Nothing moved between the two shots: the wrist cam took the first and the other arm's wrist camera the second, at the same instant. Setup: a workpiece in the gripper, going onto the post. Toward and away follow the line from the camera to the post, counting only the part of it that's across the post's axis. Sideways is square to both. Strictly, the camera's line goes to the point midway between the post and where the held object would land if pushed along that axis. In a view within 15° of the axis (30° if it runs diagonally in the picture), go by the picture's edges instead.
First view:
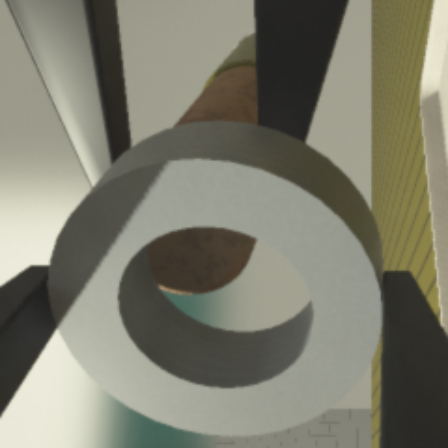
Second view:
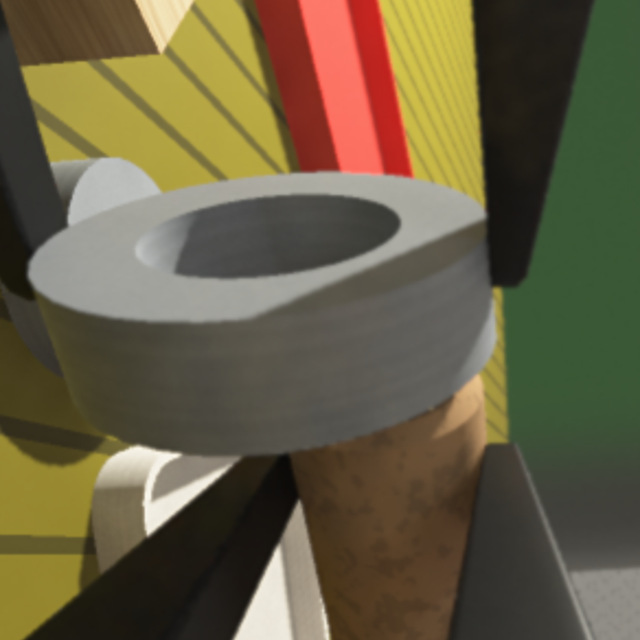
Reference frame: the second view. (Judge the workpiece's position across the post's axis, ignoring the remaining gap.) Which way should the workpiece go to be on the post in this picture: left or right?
right
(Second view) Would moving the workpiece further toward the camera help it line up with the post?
Yes
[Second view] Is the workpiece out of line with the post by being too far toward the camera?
No
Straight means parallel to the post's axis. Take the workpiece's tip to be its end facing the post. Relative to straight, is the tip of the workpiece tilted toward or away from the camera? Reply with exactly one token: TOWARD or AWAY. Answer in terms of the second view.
TOWARD
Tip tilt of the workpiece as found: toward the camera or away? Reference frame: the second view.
As found, the tip is tilted 2° toward the camera.
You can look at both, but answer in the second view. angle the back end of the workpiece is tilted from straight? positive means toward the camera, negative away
-2°
